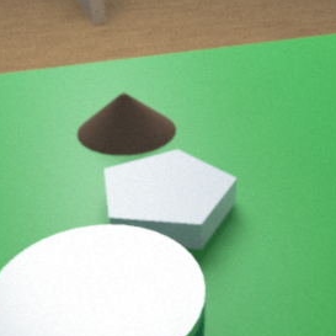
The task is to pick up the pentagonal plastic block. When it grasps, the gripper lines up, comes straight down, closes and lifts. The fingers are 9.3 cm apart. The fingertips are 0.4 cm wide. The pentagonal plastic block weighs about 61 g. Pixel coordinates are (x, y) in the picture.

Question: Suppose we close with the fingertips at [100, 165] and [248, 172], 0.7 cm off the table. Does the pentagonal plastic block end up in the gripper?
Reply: No.
